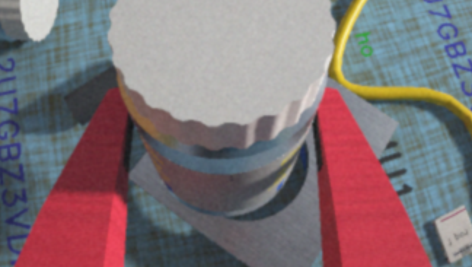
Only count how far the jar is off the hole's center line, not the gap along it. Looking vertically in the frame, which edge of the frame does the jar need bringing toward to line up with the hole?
The top edge

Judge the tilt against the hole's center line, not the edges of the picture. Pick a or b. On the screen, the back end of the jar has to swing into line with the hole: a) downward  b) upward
a

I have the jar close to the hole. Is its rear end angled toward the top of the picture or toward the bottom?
Top

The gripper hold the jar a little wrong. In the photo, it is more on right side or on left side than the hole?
Left side

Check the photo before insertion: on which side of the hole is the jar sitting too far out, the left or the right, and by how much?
The left, 8.7 mm

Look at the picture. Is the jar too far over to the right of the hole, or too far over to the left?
left
